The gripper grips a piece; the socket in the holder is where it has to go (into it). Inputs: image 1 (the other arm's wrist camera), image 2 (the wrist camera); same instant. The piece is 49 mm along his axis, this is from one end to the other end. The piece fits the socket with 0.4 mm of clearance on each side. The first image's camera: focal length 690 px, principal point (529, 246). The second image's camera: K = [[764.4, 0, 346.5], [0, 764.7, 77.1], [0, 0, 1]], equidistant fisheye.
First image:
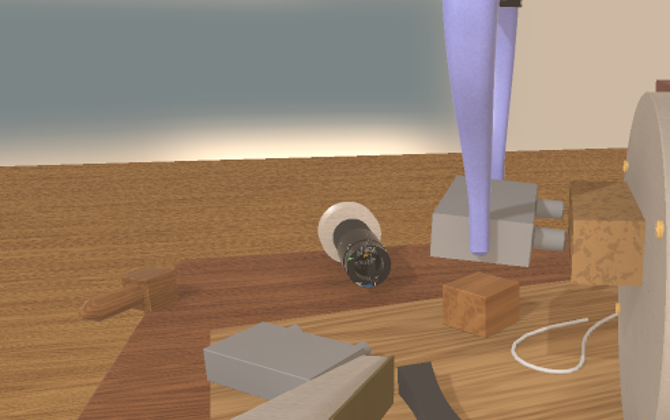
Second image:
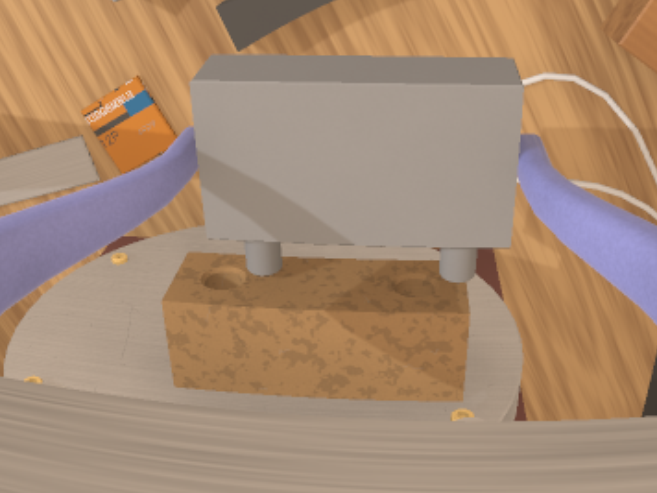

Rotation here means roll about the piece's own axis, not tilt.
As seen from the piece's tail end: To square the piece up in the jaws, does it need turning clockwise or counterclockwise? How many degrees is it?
0°
